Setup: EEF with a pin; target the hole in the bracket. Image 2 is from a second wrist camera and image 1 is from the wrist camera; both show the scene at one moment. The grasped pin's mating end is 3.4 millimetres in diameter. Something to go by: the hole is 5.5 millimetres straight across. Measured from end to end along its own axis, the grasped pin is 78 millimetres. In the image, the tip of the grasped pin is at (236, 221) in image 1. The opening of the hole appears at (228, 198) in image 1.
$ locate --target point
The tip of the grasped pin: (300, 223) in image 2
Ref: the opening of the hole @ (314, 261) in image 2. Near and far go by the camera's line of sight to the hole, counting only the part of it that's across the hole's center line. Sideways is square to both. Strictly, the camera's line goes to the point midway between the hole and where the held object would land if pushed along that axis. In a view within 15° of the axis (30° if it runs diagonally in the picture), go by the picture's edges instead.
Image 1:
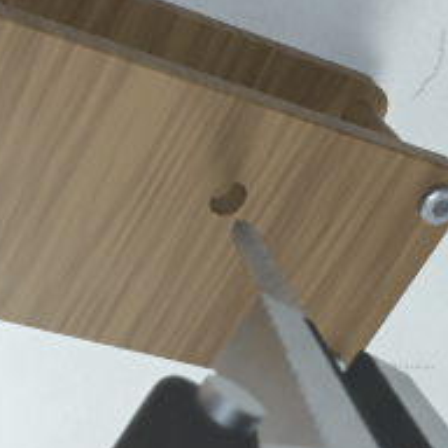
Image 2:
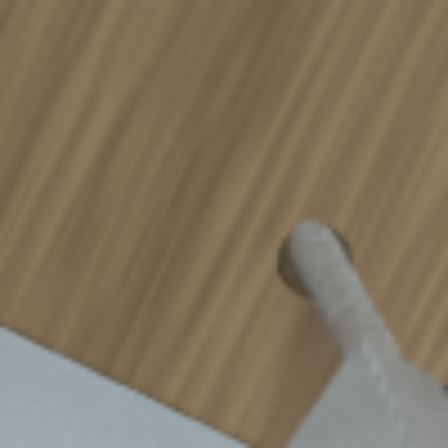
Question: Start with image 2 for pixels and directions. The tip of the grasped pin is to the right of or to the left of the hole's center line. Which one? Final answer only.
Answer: left
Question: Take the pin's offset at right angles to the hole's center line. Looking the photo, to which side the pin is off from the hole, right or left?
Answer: Left
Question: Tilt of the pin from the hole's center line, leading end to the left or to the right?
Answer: left
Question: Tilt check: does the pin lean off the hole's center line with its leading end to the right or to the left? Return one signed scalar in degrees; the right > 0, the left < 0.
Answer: -13
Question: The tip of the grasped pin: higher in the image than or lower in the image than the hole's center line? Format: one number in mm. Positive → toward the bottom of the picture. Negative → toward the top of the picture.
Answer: -2.8
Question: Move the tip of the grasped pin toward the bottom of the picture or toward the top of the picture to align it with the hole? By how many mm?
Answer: 2.8 mm down
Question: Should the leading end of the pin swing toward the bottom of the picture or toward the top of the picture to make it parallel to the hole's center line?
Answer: down
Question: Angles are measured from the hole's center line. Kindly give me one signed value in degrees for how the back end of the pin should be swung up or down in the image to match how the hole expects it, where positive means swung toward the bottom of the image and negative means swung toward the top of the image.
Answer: -16°
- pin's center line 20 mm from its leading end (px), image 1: (263, 269)
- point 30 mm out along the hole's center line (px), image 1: (317, 329)
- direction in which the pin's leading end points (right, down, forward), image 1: [0.00, -0.32, 0.95]
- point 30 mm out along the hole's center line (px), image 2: (288, 280)
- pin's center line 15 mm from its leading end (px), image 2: (337, 291)
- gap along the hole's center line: 1.7 mm
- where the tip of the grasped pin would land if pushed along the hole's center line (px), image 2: (302, 222)
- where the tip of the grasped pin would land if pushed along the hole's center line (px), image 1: (232, 214)
